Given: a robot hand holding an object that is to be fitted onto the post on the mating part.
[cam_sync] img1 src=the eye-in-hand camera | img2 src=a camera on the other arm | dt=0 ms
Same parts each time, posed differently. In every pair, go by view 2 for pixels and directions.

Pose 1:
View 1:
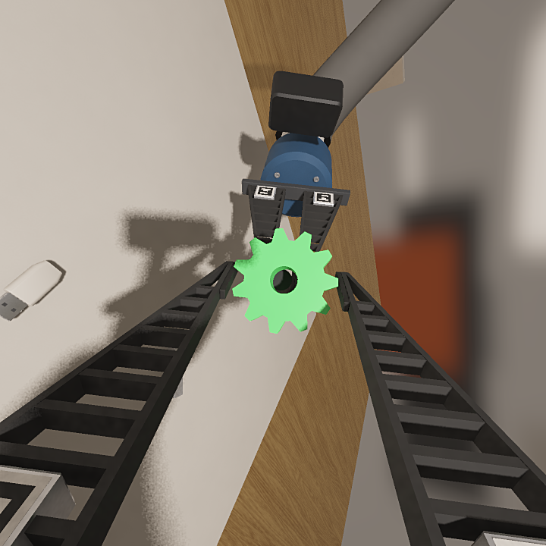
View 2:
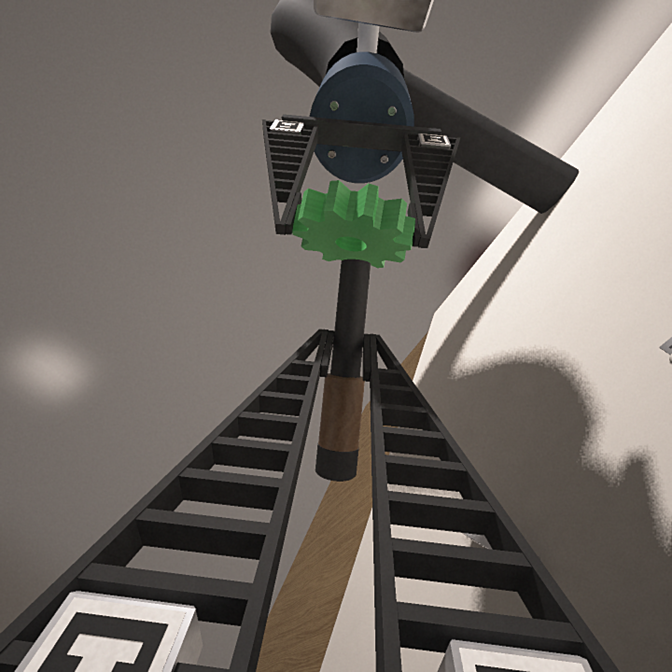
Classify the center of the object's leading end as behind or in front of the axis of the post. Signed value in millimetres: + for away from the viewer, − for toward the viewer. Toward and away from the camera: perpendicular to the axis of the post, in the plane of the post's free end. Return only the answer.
2.9
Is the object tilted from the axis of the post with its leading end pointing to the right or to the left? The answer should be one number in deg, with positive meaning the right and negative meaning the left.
-4
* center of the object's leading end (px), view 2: [350, 244]
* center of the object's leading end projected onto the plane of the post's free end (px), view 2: [349, 264]
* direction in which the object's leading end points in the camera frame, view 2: [-0.18, 0.97, -0.17]
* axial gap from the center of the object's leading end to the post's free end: 7.9 mm

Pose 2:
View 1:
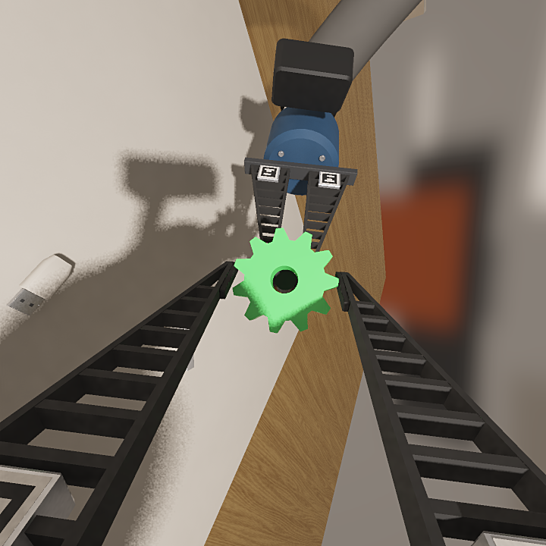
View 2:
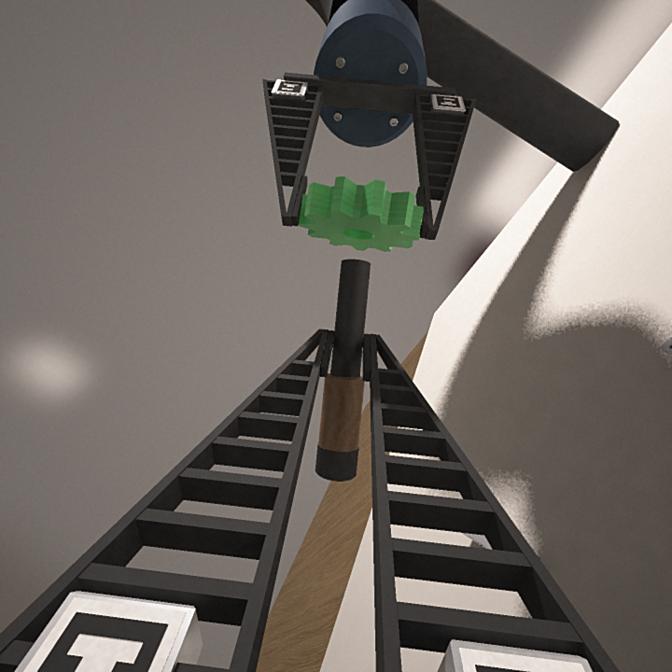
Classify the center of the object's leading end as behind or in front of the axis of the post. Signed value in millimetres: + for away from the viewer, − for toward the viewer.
2.4
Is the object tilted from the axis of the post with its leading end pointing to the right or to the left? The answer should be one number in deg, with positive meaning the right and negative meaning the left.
-3
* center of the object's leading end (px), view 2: [358, 234]
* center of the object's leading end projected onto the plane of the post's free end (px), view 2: [355, 264]
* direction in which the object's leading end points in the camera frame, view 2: [-0.15, 0.99, 0.00]
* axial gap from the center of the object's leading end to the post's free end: 11.9 mm

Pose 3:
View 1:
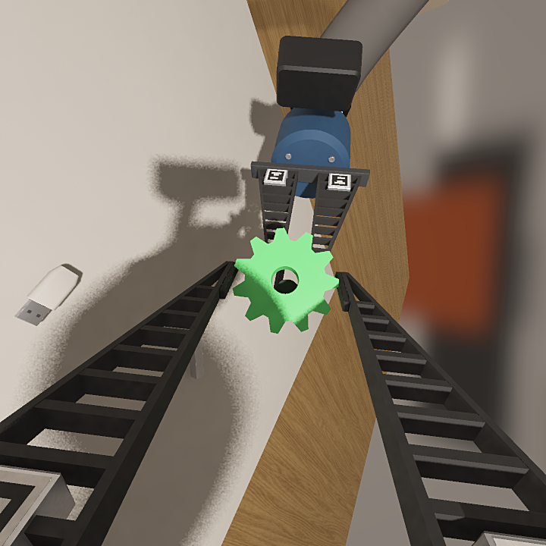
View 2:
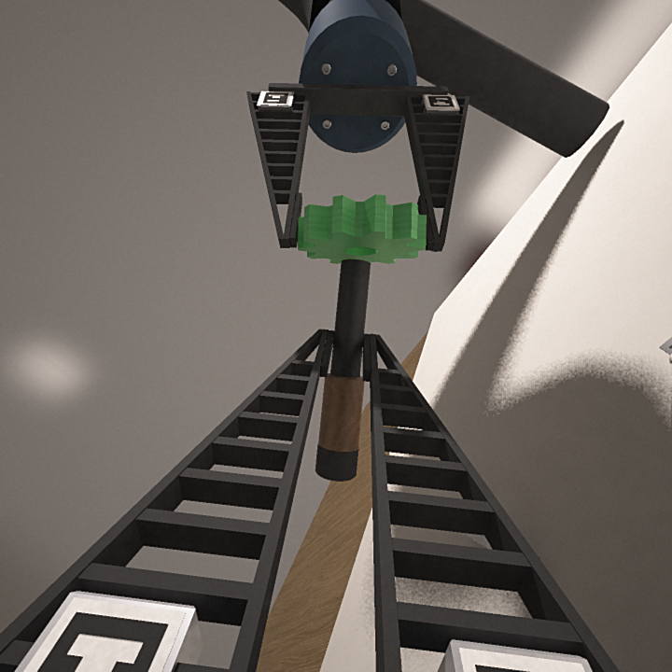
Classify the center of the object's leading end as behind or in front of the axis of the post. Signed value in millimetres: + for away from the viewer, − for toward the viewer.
-3.9
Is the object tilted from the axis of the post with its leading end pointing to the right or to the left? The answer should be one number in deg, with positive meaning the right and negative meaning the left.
4
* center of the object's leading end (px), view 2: [360, 251]
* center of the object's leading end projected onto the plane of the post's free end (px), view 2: [359, 260]
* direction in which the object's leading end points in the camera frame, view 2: [-0.02, 1.00, -0.01]
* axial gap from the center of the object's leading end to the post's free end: 3.6 mm

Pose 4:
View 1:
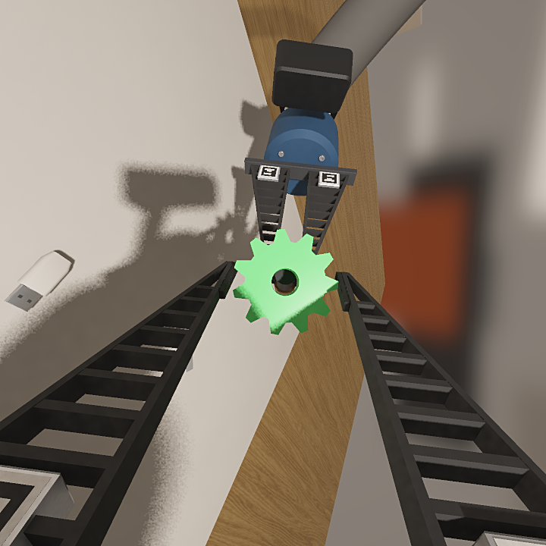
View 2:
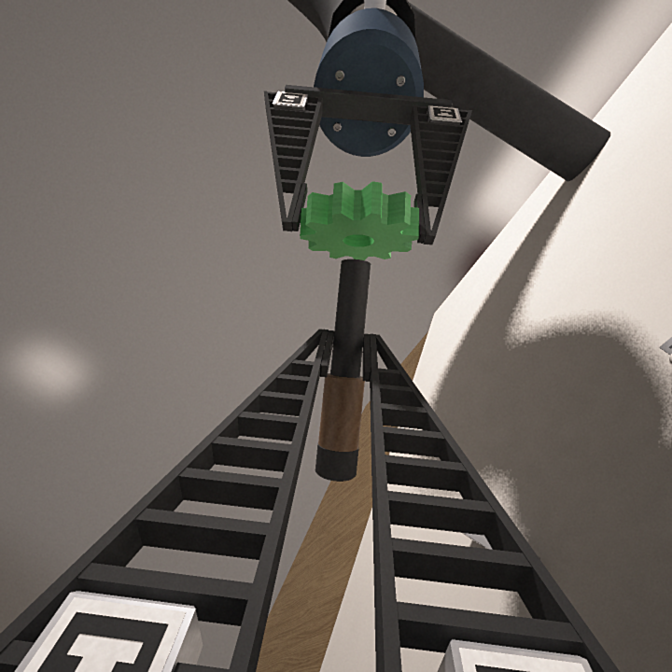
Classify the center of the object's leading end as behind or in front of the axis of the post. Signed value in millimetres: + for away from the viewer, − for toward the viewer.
5.4
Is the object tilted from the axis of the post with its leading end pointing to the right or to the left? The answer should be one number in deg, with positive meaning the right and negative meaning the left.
3
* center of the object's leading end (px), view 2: [358, 241]
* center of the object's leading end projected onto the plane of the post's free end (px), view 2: [356, 266]
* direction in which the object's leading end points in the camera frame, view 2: [-0.05, 0.99, -0.12]
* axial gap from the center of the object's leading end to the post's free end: 10.2 mm
